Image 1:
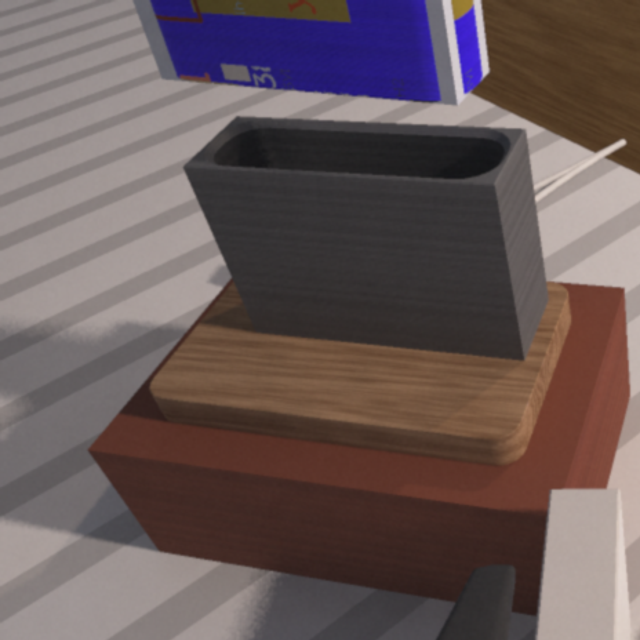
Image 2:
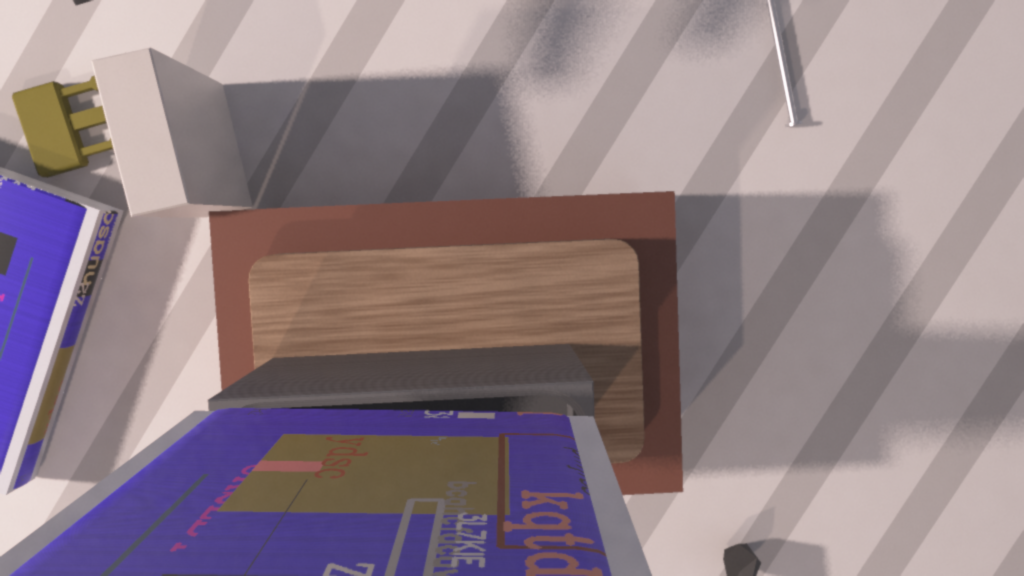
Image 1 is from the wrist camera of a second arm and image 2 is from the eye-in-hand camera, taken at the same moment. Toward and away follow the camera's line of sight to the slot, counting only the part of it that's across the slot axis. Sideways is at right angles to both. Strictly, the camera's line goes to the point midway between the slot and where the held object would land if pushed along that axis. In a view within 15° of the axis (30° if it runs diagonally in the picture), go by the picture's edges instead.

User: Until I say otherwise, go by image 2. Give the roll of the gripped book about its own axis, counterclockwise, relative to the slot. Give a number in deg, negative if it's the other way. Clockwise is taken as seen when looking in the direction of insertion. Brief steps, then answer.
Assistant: Across its leading end, its midline runs from (193, 457) to (589, 462)
Matched to the slot, that would run from (194, 469) to (589, 451)
So it's rolled about 3° clockwise
So: -3

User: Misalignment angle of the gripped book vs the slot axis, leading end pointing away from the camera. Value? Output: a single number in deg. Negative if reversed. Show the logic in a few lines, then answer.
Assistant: Leading end at (392, 460)
50 mm back along its center line: (351, 560)
If it were straight, that would be at (357, 546)
The difference has a component of 15.5 px farther from the camera
At about 6.03 px/mm, that's 15.5 / 6.03 = 2.6 mm
Its tail end leans asin(2.6 / 50) = 3° that way, so its leading end points closer to the camera
So: -3

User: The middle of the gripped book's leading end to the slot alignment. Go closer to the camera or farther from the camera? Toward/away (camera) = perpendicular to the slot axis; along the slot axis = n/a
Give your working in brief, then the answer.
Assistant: Image 2: leading end at (392, 460), slot at (404, 451)
Image 1: leading end at (325, 75), slot at (354, 147)
Let g be the gap along the axis, d the offset away from image 2's camera, and s the offset to the right in image 2
s ≈ -2.0 mm
In image 2 it looks 2.7 mm out along the axis: 0.28 g + 0.96 d + 0.02 s = 2.7
In image 1 it looks 19.6 mm out along the axis: 0.89 g + 0.26 d + 0.38 s = 19.6
Solving: g = 24.1 mm, d = -4.2 mm
So: Farther

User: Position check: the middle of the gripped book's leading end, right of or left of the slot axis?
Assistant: Left

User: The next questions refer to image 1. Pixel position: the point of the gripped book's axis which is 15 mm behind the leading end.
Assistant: (311, 19)

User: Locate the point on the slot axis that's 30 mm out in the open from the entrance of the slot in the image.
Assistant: (325, 47)

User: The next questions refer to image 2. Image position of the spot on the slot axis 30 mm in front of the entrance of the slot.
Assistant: (391, 488)

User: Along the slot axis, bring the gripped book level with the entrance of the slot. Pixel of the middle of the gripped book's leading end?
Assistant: (402, 433)

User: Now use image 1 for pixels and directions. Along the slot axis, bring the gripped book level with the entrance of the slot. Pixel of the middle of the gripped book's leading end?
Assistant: (348, 155)

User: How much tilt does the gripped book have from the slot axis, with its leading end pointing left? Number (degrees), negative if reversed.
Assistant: +2

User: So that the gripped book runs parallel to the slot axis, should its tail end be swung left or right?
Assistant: Left

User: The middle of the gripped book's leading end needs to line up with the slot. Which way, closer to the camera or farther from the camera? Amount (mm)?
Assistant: Farther, 4.0 mm
